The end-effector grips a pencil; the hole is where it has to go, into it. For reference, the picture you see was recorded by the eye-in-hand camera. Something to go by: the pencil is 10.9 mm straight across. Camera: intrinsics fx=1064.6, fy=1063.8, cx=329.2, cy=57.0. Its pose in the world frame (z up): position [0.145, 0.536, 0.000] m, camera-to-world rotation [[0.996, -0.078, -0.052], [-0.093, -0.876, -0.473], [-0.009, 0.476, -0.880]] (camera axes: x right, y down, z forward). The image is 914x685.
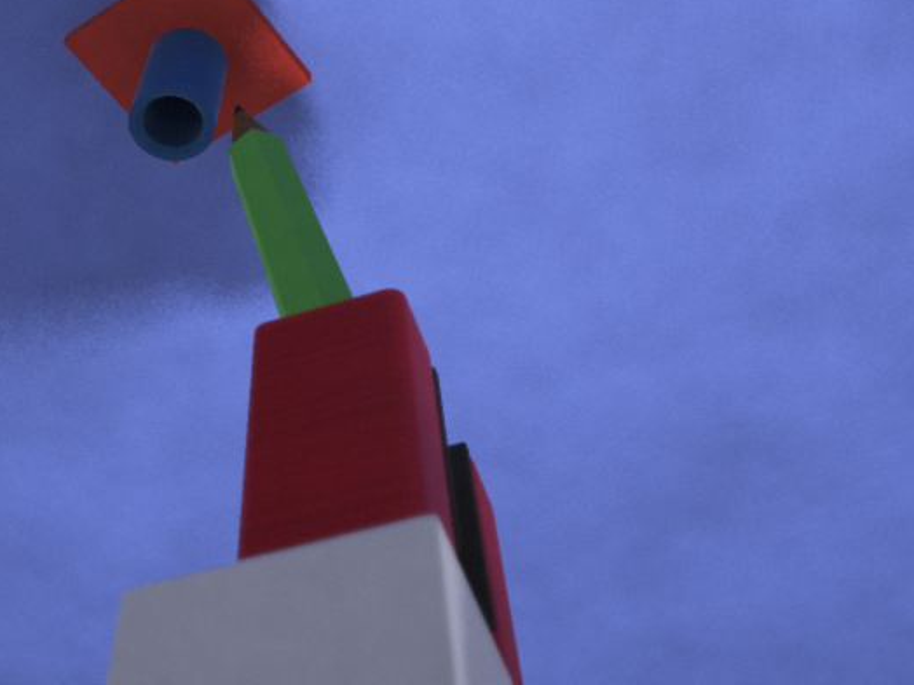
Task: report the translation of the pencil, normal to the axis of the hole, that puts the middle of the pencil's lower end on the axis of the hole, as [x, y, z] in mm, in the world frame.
[-14.3, -5.1, 0.0]
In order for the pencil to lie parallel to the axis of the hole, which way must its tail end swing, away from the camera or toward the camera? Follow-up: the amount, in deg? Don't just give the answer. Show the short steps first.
Leading end at [237, 107]
50 mm back along its center line: [292, 246]
If it were straight, that would be at [209, 278]
The difference has a component of 39.0 px toward the camera
At about 5.22 px/mm, that's 39.0 / 5.22 = 7.5 mm
Its tail end leans asin(7.5 / 50) = 9° that way, so its leading end points away from the camera
=> 9° away
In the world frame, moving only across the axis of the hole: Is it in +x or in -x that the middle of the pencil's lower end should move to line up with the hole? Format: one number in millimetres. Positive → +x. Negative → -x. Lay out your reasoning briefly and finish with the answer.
Move right ≈ -11.9 mm, along [0.95, -0.32, 0.00]
Move away from the camera ≈ 9.5 mm, along [-0.32, -0.95, 0.00]
x: -11.9 × 0.95 + 9.5 × -0.32 = -14.3 mm
=> -14.3
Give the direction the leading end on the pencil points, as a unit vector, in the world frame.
[-0.26, -0.07, -0.96]
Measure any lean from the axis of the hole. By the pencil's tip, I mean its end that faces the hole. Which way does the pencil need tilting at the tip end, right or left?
Right
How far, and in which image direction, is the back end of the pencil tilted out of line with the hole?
13° to the right
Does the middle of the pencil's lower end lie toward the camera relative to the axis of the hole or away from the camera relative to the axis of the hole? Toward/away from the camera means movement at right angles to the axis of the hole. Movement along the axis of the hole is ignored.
toward
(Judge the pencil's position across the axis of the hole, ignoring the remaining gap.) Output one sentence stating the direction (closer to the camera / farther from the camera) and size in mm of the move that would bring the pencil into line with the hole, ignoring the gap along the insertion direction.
Move it 9.5 mm farther from the camera.
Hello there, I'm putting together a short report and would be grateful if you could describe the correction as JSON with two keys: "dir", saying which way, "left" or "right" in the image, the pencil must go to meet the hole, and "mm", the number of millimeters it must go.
{"dir": "left", "mm": 11.9}
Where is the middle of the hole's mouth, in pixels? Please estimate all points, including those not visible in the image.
[171, 124]
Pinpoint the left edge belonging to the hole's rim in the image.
[141, 118]
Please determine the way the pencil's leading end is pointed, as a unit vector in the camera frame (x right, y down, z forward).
[-0.24, -0.38, 0.89]
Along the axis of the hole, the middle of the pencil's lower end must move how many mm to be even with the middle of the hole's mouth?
4.0 mm
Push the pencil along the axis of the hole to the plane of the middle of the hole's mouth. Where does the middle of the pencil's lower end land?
[239, 97]
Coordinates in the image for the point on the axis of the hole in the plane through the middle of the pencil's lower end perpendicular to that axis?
[168, 135]
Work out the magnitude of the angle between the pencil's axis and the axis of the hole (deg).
15
